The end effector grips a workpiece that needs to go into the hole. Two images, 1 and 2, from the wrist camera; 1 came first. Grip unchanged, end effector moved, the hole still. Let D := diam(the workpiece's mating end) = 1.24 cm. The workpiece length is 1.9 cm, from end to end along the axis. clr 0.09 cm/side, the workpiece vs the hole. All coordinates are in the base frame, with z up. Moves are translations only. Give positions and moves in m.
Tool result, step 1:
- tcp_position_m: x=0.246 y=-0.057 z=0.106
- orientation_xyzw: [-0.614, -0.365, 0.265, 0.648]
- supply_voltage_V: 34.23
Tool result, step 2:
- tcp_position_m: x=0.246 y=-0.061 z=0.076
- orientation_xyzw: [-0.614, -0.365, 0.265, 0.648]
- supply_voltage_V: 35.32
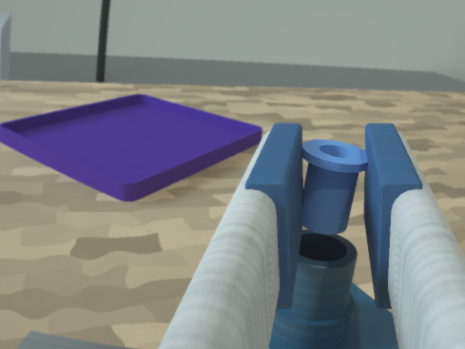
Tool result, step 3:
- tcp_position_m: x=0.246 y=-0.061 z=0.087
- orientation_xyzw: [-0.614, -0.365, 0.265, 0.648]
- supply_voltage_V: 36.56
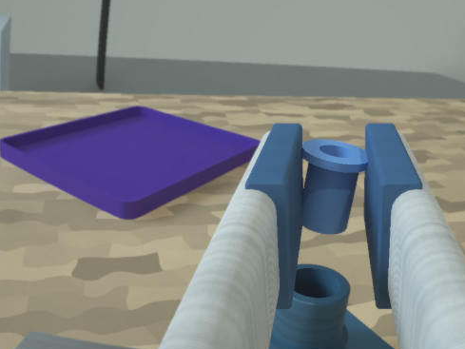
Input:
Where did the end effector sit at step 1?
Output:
x=0.246 y=-0.057 z=0.106

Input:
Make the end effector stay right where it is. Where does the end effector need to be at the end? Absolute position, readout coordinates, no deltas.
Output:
x=0.246 y=-0.061 z=0.087
